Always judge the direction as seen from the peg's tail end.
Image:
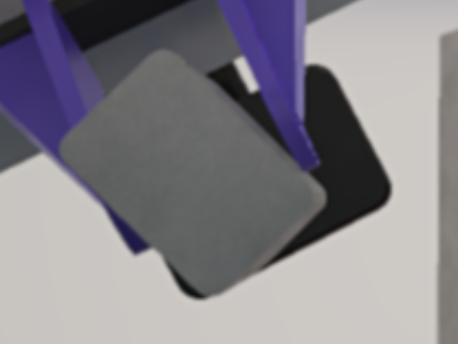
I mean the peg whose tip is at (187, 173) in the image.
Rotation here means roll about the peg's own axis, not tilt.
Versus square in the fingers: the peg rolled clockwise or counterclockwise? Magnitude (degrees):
clockwise, 18°

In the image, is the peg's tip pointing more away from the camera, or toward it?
toward

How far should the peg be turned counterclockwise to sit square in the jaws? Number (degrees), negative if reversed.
18
